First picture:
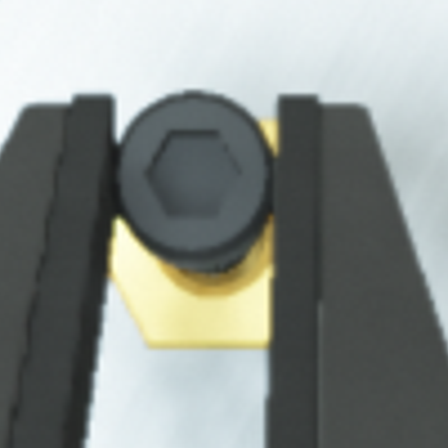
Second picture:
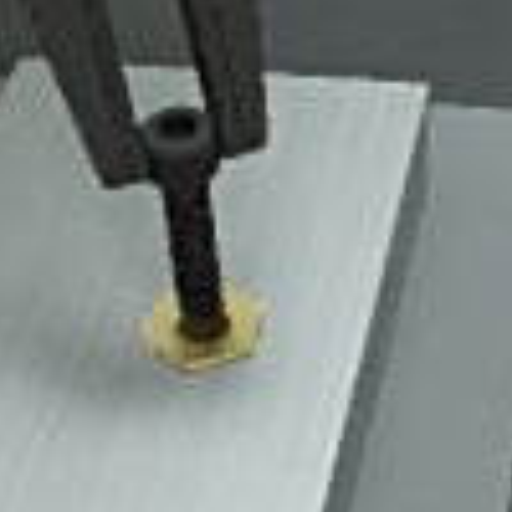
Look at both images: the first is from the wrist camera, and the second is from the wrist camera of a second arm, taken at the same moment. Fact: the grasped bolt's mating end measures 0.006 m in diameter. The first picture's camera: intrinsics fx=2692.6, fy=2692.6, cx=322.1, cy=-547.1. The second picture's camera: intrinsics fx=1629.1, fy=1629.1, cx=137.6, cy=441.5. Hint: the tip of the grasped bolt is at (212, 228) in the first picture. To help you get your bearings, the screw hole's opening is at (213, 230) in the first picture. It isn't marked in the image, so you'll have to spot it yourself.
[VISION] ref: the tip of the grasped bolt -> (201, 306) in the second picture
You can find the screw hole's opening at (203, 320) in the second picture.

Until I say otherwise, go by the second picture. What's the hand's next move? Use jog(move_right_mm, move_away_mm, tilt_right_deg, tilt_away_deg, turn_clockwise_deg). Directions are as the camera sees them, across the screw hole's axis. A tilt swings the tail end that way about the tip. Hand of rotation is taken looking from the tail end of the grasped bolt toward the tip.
jog(0.0, -0.1, 0, 0, 0)
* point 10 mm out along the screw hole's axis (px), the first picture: (207, 213)
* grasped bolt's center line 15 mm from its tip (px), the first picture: (202, 202)
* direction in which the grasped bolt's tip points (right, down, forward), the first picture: [0.00, 0.37, 0.93]
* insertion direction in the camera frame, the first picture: [0.00, 0.37, 0.93]
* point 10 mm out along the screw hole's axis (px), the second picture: (195, 263)
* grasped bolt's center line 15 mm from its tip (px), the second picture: (189, 218)
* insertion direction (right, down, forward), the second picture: [0.13, 0.65, 0.75]
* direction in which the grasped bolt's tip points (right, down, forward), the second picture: [0.13, 0.65, 0.75]
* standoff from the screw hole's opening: 2.3 mm
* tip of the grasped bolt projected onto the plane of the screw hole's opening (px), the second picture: (203, 319)
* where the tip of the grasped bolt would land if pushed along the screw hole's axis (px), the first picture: (213, 232)
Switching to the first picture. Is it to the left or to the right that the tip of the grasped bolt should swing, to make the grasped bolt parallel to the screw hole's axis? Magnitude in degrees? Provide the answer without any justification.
0°
